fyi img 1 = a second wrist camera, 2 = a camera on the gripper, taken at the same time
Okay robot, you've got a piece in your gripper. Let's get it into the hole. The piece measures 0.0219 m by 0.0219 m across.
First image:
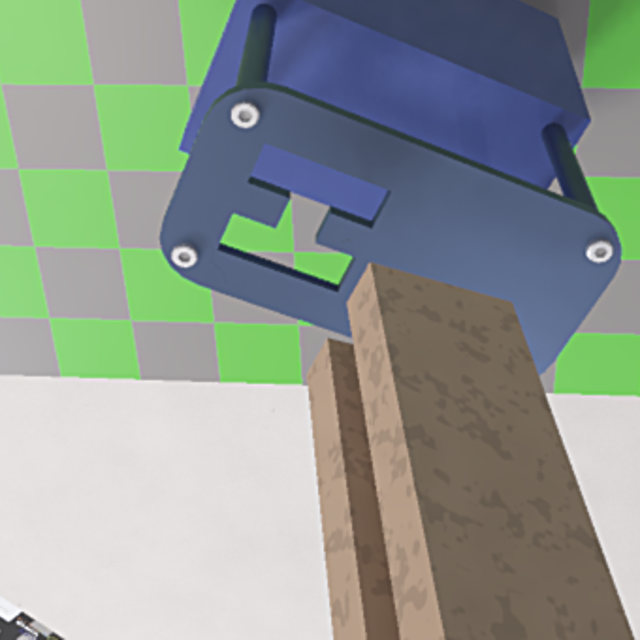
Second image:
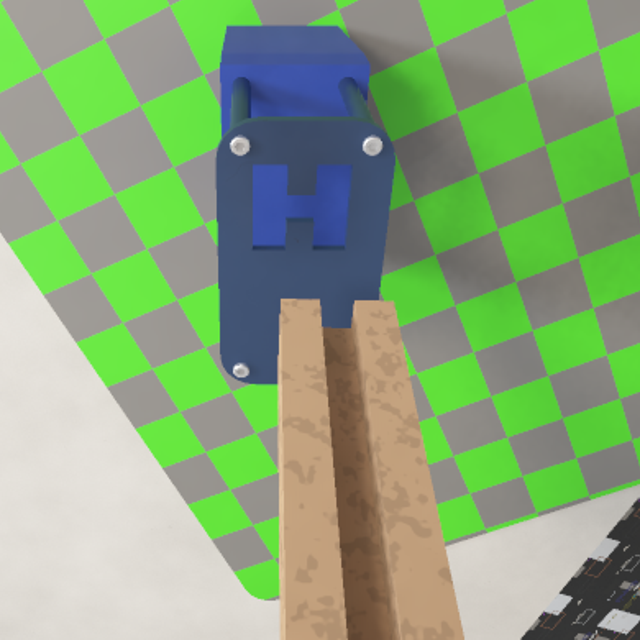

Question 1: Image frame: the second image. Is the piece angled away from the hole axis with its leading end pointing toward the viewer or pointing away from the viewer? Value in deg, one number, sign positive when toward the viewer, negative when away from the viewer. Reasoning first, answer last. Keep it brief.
If it were straight, the piece would be seen about 39° from end-on
It's seen about 45° from end-on
Its rear end leans 45 - 39 = 6° away from the viewer, so its leading end points toward the viewer
So: 6
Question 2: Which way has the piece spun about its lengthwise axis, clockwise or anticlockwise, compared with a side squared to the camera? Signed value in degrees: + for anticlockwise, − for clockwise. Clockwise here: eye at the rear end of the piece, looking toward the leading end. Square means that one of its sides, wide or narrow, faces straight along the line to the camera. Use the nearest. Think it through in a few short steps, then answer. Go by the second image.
Across its leading end, its midline runs from [285, 334] to [380, 336]
Square to the camera, that would run from [285, 339] to [380, 331]
So it's rolled about 8° clockwise
So: -8
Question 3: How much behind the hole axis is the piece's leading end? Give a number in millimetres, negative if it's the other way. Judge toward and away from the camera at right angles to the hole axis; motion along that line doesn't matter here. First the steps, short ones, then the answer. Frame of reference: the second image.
The second image: leading end at [332, 335], hole at [300, 209]
The first image: leading end at [406, 332], hole at [302, 221]
Let g be the gap along the axis, d the offset away from the second image's camera, and s the offset to the right in the second image
s ≈ 2.3 mm
In the second image it looks 26.7 mm out along the axis: 0.47 g + 0.88 d - 0.01 s = 26.7
In the first image it looks 15.7 mm across the axis (right is positive): 0.99 d + 0.15 s = 15.7
Solving: g = 27.8 mm, d = 15.5 mm
So: 15.5
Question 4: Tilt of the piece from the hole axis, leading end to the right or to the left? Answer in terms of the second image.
Right
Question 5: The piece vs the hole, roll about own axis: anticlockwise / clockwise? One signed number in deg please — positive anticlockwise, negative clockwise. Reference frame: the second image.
0
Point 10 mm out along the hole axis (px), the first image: [300, 255]
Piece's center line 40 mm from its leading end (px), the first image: [463, 585]
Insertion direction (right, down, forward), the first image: [0.00, -0.51, 0.86]
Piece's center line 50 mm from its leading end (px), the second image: [356, 578]
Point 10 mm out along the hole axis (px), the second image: [304, 230]
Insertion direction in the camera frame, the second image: [0.00, -0.51, 0.86]
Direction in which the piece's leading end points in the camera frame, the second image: [0.03, -0.61, 0.79]
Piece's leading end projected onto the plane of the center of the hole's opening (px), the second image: [319, 263]
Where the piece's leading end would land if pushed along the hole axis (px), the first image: [397, 227]
